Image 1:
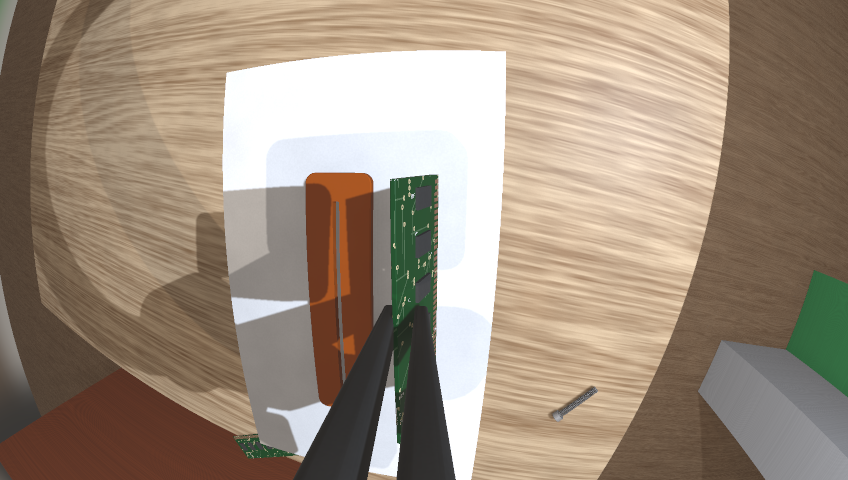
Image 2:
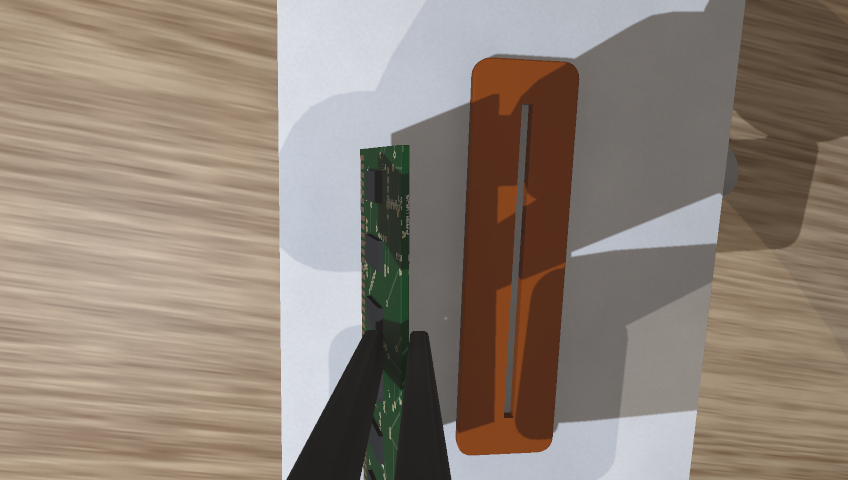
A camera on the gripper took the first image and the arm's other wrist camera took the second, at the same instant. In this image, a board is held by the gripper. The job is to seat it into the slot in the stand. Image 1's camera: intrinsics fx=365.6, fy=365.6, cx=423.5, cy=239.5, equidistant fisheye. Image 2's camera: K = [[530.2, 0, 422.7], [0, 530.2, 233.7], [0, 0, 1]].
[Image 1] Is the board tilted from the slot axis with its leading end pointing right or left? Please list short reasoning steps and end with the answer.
Leading end at (435, 293)
30 mm back along its center line: (401, 328)
If it were straight, that would be at (420, 328)
The difference has a component of 20.0 px left
At about 3.48 px/mm, that's 20.0 / 3.48 = 5.7 mm
Its back end leans asin(5.7 / 30) = 11° that way, so its leading end points right
Final answer: right

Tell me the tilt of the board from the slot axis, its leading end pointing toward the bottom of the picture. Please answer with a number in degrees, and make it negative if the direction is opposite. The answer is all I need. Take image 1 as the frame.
-1

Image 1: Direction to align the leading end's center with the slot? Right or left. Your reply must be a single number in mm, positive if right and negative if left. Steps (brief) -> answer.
Leading end at (435, 293), slot at (338, 306)
Gap along the axis ≈ 7.5 mm
Pushed straight in, it lands at (437, 287)
Its miss has a component of 101.0 px right
Scale that way ≈ 2.47 px/mm
Offset = 101.0 / 2.47 = 40.9 mm
Final answer: -40.9

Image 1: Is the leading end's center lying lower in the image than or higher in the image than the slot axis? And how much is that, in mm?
10.8 mm higher

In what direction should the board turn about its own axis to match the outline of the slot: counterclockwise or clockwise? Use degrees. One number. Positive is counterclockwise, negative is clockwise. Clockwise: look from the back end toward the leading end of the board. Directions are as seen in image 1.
-1

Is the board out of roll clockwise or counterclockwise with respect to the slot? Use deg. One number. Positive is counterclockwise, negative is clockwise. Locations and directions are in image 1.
1
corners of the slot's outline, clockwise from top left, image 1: (332, 203), (339, 204), (346, 390), (340, 389)
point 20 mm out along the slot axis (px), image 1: (317, 325)
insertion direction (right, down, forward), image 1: [0.16, -0.19, 0.97]
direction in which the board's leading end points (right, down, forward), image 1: [0.35, -0.20, 0.92]
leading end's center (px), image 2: (364, 322)
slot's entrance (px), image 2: (517, 268)
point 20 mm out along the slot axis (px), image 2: (544, 287)
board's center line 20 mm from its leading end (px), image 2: (385, 349)
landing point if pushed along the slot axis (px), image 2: (364, 313)

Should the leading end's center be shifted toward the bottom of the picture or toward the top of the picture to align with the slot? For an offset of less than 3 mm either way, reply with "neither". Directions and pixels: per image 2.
up
